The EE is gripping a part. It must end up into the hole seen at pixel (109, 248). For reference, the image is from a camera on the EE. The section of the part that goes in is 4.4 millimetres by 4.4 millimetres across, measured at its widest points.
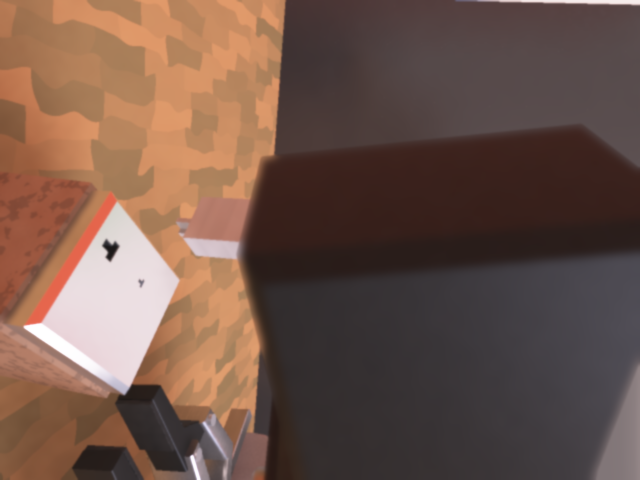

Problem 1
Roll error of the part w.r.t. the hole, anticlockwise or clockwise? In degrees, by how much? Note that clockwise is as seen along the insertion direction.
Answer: 2 deg anticlockwise

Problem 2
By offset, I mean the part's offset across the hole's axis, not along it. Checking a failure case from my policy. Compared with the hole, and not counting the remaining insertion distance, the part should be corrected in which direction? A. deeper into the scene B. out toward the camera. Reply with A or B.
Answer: B

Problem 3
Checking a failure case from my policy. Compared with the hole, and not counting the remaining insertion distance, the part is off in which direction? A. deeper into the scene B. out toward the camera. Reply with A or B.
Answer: A

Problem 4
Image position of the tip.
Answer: (180, 224)

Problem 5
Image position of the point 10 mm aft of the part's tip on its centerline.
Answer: (213, 227)

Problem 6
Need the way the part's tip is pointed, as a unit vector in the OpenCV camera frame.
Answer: [-0.95, -0.07, 0.29]

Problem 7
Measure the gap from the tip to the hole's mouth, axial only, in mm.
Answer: 15.4

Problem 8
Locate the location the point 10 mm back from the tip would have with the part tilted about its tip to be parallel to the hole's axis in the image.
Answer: (213, 227)

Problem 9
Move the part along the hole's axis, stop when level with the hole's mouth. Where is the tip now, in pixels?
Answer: (131, 221)
